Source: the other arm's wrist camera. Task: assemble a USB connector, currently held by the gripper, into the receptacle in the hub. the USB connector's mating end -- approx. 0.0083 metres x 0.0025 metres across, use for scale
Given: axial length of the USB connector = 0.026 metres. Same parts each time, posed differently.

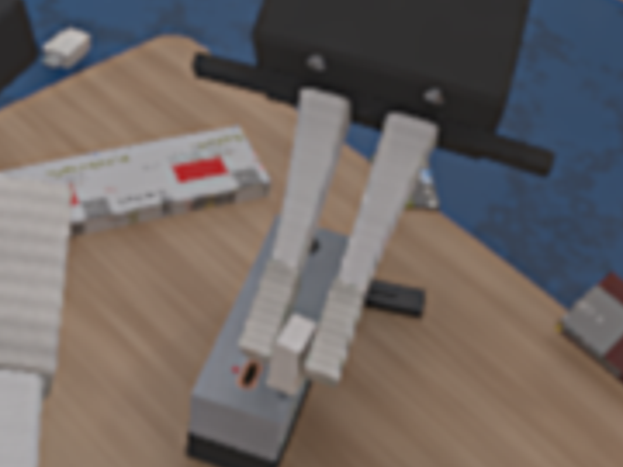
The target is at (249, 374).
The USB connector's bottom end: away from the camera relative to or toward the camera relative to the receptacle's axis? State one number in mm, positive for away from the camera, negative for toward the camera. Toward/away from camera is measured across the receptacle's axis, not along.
-3.0
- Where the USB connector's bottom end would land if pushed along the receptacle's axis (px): (287, 389)

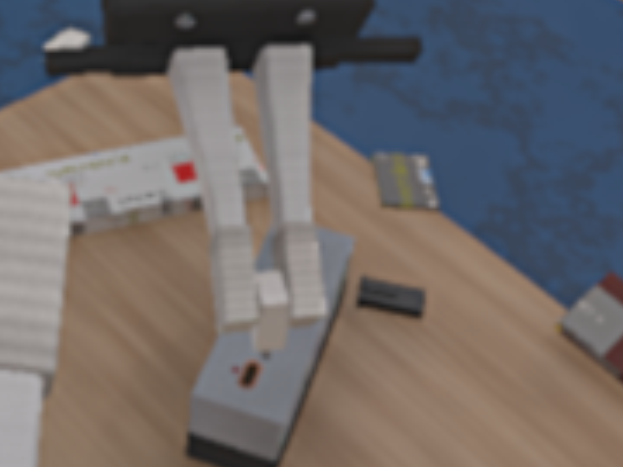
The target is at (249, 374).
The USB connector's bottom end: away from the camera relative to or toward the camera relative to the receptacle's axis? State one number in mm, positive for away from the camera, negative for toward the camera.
+0.8
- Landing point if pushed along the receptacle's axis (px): (259, 374)

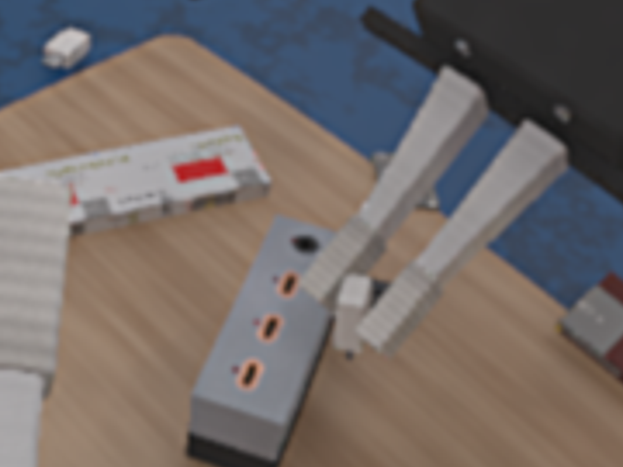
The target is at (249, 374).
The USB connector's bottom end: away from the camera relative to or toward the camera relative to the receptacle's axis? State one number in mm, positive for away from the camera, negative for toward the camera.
+15.2
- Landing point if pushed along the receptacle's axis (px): (350, 354)

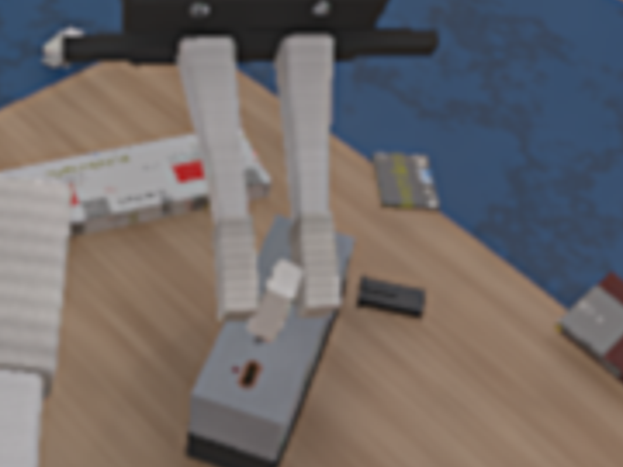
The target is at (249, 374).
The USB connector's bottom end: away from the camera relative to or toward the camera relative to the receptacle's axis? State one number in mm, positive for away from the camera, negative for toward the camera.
+4.0
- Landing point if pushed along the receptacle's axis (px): (256, 364)

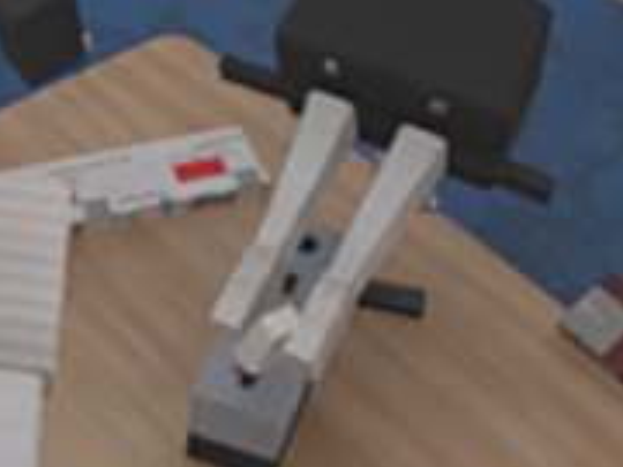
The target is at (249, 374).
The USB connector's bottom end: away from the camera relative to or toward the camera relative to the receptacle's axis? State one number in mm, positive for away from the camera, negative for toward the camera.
+1.2
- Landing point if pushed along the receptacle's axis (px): (248, 371)
